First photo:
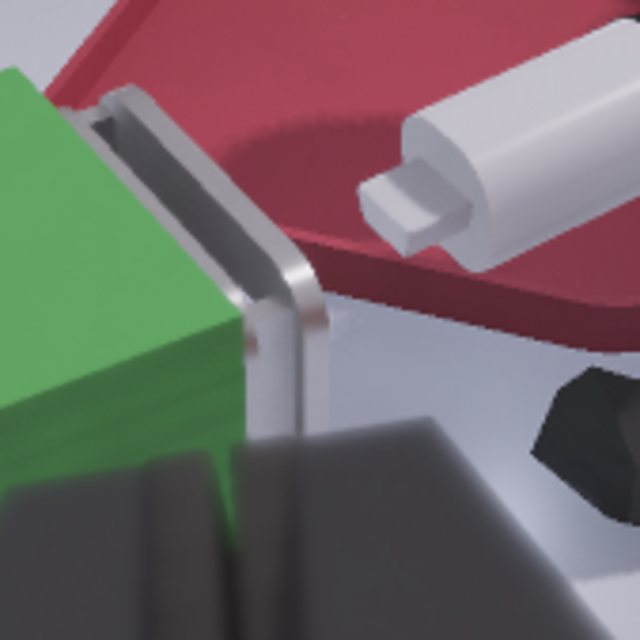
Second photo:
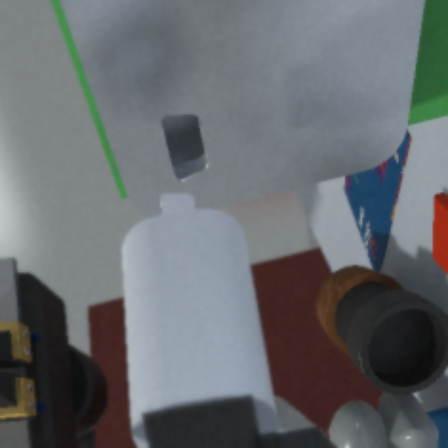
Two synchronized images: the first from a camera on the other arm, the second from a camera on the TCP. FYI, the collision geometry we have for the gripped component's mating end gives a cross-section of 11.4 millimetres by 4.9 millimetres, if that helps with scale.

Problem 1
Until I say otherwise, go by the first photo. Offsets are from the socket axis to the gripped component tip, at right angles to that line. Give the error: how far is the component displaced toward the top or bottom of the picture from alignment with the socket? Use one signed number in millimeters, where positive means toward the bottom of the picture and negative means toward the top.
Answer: -2.9 mm
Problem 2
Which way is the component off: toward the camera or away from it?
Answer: Toward the camera, 2.2 mm.
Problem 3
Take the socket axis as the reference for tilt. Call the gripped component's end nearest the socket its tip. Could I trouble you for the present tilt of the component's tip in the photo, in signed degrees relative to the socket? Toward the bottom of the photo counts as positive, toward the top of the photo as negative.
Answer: +4°
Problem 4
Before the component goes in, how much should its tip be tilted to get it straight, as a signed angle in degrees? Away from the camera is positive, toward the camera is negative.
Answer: -3°
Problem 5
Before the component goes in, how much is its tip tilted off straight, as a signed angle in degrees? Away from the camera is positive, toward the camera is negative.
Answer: +3°
